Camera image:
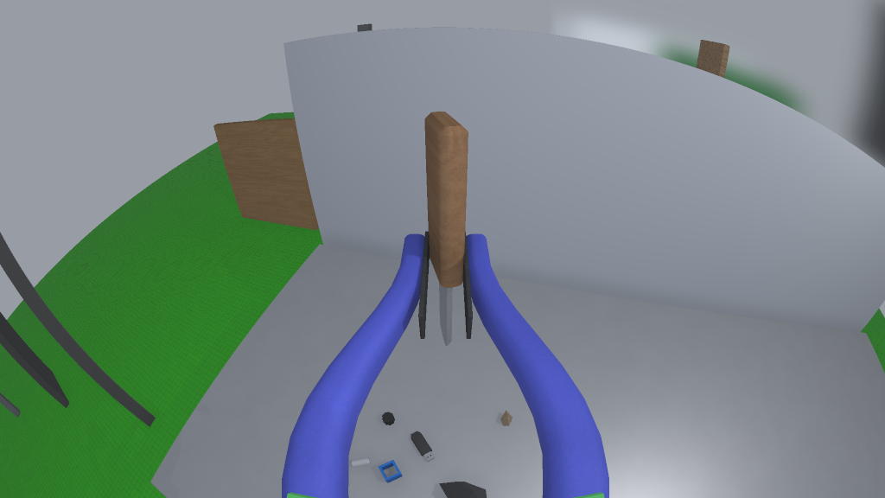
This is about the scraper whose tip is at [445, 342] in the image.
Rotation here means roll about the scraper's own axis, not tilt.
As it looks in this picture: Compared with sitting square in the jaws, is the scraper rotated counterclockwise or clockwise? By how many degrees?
counterclockwise, 15 degrees
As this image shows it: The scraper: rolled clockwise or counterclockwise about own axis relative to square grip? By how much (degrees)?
counterclockwise, 15 degrees
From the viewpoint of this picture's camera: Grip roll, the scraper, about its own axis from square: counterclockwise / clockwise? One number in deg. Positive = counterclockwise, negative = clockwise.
15
